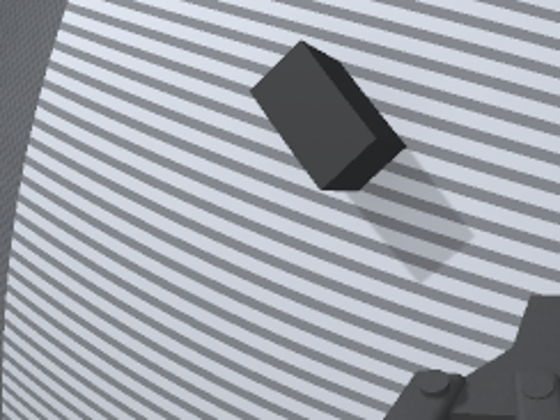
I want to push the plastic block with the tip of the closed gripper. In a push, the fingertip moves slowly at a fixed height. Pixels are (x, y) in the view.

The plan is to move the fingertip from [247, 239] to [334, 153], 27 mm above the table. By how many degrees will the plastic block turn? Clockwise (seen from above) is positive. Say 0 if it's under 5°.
-30
